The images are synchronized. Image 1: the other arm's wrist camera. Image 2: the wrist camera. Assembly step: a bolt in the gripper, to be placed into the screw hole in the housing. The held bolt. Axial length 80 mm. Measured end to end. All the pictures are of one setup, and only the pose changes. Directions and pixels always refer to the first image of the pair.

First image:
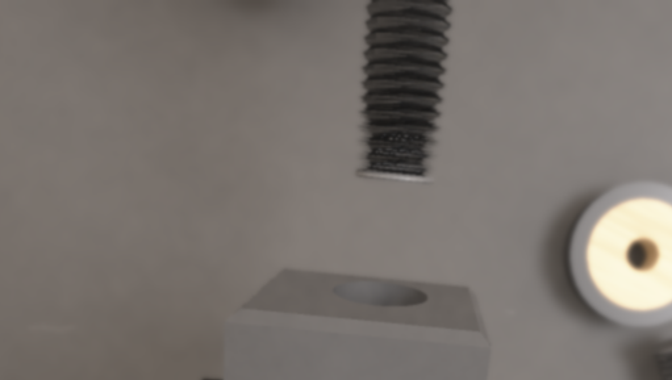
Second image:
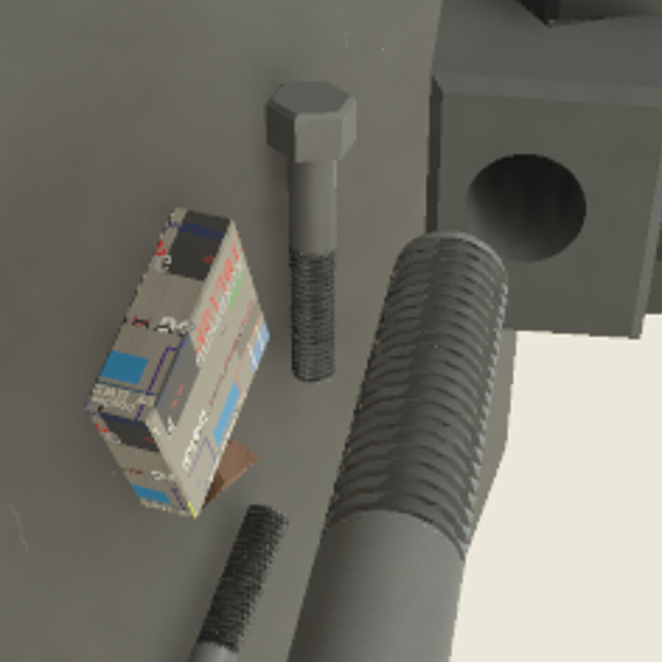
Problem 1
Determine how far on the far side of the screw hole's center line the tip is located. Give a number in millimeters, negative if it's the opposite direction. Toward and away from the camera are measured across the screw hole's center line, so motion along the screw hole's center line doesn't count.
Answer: 7.2
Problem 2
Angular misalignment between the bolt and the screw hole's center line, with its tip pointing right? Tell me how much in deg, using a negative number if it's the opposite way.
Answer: 0
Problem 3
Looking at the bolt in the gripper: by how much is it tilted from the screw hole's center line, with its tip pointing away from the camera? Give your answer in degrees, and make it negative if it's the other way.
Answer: -3
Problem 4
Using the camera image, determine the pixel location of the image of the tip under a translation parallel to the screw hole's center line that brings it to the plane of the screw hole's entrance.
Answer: (386,281)

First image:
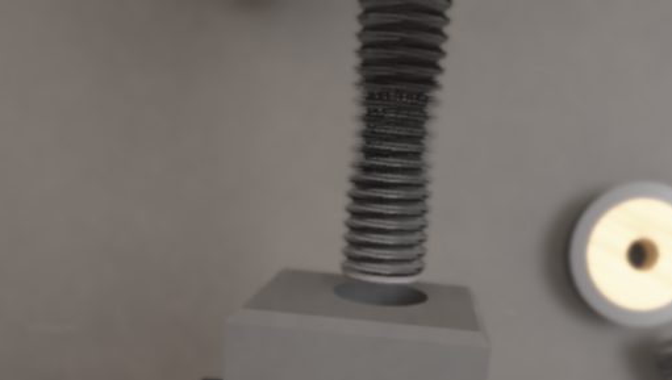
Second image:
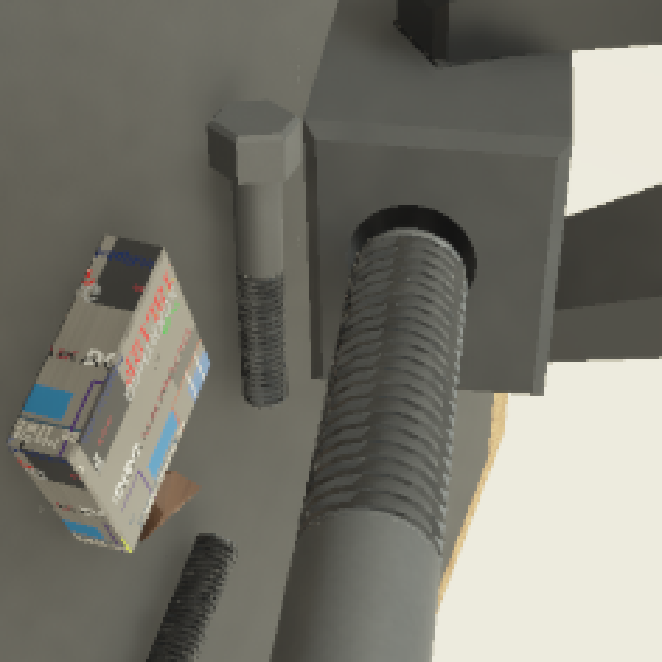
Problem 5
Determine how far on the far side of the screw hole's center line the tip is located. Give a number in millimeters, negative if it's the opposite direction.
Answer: 0.0
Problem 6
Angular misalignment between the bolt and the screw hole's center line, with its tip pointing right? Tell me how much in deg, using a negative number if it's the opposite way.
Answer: 0
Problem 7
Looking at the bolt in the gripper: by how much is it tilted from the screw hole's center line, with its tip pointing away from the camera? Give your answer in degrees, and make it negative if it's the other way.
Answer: 0
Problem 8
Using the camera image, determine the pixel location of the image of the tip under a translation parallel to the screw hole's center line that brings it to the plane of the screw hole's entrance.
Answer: (380,293)

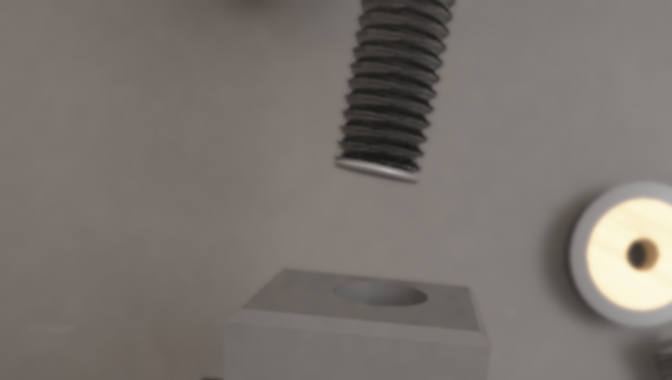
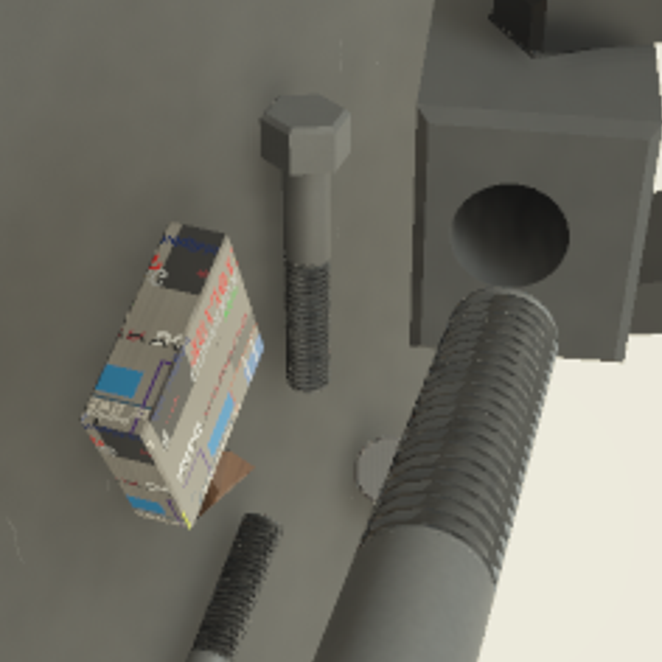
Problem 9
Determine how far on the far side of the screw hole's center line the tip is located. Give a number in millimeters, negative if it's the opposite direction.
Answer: 0.2
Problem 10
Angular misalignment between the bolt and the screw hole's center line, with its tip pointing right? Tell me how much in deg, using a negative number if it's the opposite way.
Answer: -6
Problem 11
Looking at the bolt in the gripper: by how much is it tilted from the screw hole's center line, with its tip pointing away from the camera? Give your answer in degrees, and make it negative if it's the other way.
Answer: -7
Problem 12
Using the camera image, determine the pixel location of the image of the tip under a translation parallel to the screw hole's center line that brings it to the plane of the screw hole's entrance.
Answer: (367,291)

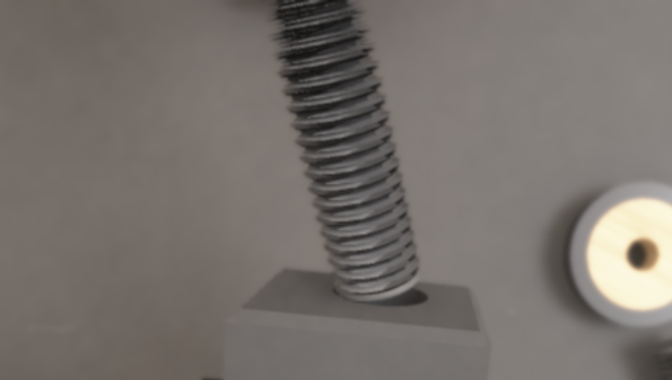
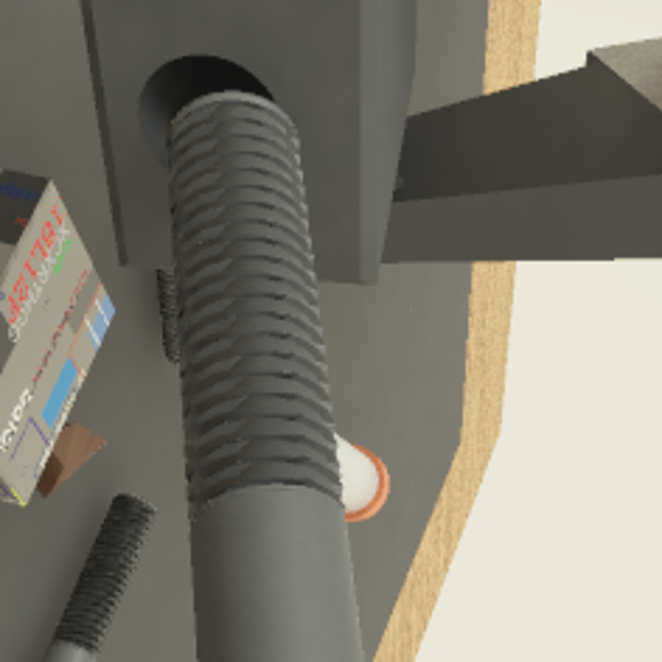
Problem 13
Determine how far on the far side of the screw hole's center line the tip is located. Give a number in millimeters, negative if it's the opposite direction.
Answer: -2.3
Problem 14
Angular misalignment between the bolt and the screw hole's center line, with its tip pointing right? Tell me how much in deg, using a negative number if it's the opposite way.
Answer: 16
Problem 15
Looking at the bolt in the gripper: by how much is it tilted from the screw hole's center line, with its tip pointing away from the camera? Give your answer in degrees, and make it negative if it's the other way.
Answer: 12
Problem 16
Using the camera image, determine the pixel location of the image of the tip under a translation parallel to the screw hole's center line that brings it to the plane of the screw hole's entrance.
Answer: (378,297)

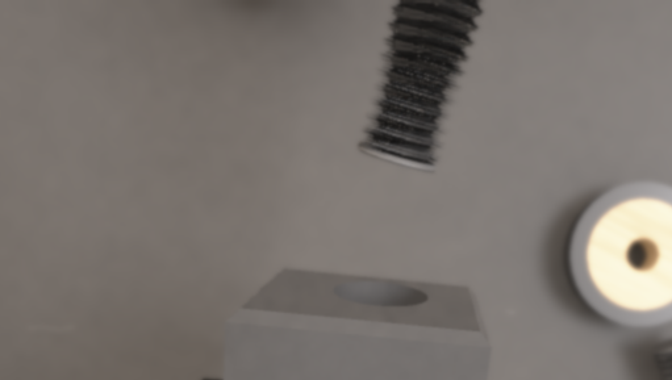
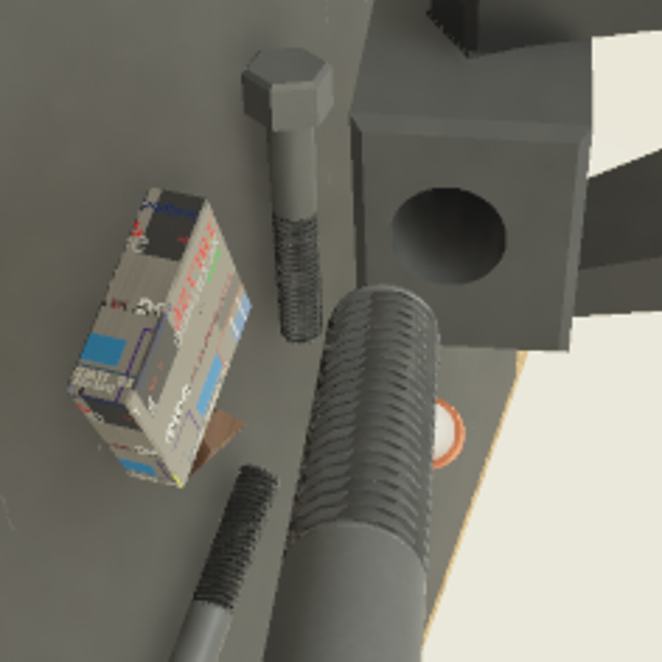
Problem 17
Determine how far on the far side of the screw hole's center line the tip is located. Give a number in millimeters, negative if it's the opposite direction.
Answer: 5.5
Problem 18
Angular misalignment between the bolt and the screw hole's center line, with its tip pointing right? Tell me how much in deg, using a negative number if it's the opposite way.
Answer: -10
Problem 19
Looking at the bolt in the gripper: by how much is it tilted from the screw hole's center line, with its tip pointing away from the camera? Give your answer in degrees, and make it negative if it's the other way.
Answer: 3
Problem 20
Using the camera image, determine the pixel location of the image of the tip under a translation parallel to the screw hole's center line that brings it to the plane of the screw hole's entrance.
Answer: (385,284)
